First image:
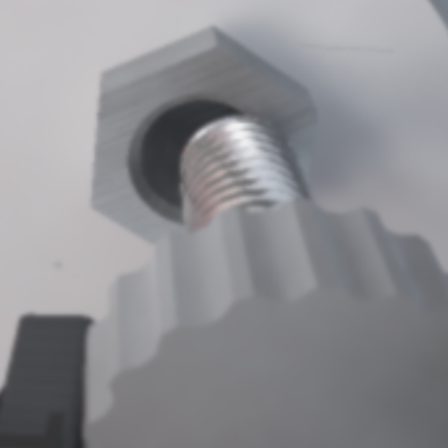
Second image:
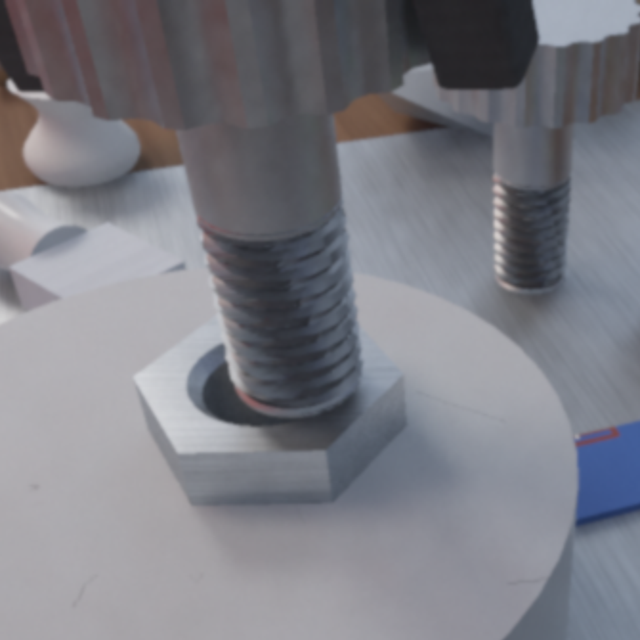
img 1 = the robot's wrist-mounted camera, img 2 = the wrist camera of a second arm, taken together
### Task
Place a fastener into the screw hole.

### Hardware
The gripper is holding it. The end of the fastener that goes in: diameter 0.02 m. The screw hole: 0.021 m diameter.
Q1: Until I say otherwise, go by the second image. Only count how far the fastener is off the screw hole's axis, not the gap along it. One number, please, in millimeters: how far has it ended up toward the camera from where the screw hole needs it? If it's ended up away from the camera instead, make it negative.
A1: +3.7 mm
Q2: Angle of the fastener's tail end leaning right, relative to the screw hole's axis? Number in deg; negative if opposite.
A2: -0.9
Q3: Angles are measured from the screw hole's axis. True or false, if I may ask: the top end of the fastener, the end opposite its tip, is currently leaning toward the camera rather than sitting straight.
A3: True
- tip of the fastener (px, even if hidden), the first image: (238,166)
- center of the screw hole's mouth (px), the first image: (202,162)
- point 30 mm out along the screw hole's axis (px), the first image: (215,253)
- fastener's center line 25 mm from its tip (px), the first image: (255,247)
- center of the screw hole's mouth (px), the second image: (269,375)
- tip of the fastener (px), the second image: (299,377)
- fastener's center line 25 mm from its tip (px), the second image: (275,235)
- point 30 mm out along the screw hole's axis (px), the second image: (238,198)
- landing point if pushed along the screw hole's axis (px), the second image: (300,385)
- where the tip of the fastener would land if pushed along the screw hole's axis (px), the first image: (237,163)
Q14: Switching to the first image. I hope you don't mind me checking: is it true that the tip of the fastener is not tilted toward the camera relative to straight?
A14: No
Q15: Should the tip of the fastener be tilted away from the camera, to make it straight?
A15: Yes
